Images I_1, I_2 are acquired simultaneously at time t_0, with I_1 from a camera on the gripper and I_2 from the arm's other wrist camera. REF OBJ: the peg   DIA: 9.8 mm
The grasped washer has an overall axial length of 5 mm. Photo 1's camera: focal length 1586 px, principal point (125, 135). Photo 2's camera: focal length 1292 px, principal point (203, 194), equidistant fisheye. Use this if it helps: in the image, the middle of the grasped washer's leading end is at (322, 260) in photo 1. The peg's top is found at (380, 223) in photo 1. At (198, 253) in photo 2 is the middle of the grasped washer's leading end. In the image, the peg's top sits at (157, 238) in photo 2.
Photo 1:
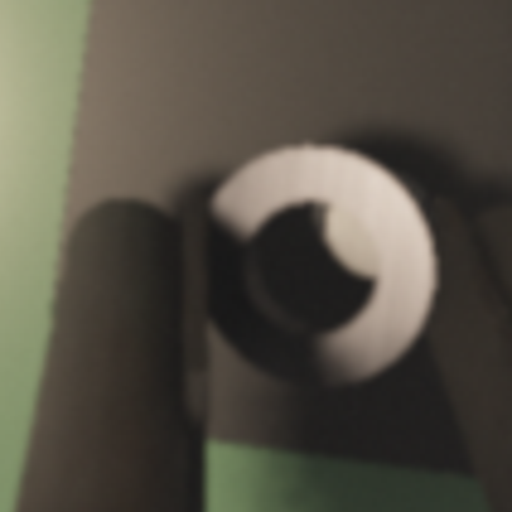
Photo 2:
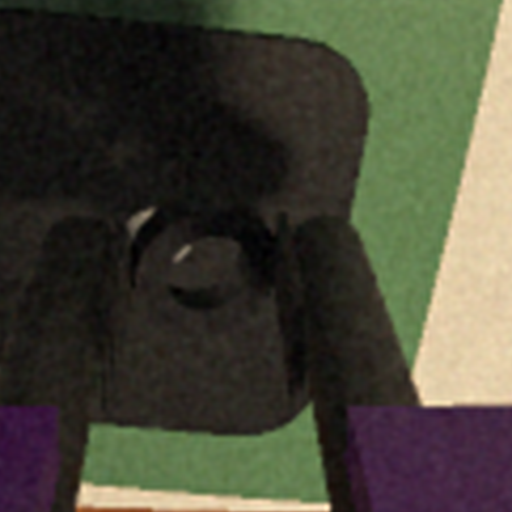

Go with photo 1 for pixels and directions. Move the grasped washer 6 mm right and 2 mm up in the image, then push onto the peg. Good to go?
Not yet. Swing the grasped washer's tail end 16 degrees right, pivoting on its leading end. Then make that move, and push it straight on.
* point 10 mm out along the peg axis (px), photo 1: (394, 235)
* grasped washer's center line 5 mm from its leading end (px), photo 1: (312, 267)
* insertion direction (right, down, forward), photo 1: [0.03, -0.05, 1.00]
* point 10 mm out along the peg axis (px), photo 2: (154, 276)
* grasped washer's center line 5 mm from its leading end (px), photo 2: (208, 272)
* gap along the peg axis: 8 mm
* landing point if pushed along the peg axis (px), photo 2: (198, 223)
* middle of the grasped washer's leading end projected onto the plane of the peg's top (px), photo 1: (315, 249)
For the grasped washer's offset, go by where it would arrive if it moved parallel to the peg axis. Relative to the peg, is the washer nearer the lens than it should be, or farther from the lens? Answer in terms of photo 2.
Nearer
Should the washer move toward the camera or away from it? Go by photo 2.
away
